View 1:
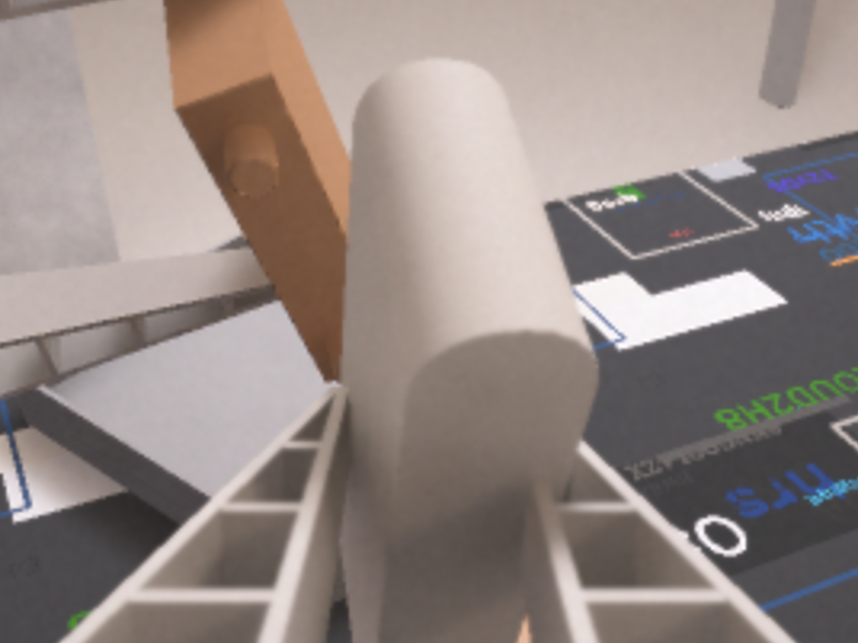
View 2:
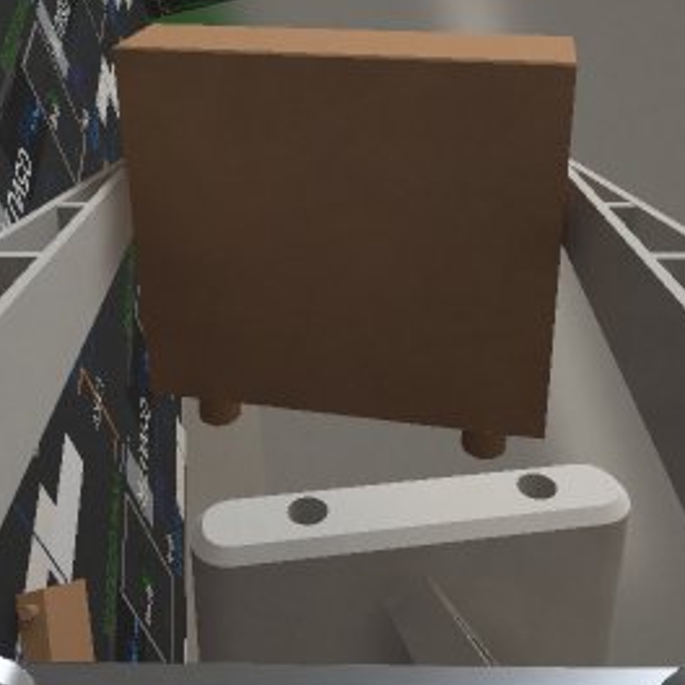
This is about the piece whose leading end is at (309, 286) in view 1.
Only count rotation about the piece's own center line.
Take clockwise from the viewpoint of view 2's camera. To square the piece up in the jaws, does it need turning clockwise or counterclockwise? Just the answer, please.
counterclockwise
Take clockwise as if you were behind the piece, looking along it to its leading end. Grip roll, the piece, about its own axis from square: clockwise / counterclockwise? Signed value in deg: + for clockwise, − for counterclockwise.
11
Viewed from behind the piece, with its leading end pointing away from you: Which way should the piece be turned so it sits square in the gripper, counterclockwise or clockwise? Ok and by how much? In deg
counterclockwise, 11 degrees
